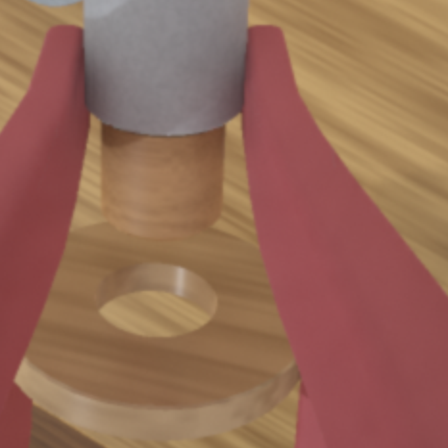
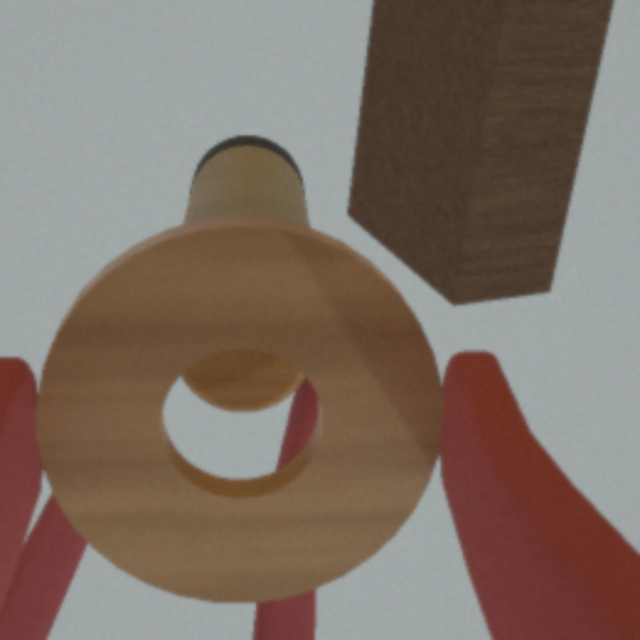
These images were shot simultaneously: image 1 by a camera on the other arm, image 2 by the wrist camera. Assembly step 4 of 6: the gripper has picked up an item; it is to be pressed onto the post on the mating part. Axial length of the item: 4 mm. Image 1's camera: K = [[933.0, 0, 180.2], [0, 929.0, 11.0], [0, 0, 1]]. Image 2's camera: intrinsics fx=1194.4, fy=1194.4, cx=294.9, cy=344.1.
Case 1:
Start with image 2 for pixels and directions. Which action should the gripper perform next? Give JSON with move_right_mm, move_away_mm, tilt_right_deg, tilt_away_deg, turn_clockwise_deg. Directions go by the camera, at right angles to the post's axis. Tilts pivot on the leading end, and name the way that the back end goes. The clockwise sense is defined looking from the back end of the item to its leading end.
{"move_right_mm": 0.0, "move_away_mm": -2.2, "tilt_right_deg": -2, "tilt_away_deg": 0, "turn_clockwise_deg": 0}
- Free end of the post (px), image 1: (161, 213)
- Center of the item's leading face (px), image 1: (156, 297)
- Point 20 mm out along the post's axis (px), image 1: (158, 345)
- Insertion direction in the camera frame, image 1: [0.03, -0.96, -0.30]
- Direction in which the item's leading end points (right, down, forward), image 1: [0.07, -0.95, -0.30]
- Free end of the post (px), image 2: (243, 351)
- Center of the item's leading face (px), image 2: (241, 408)
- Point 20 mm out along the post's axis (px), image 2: (241, 421)
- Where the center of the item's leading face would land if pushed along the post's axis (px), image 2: (242, 370)
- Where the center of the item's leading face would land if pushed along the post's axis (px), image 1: (157, 222)
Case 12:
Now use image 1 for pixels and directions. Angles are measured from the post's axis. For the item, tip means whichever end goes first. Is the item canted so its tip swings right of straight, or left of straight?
Right
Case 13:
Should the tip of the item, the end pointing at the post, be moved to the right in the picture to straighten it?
No
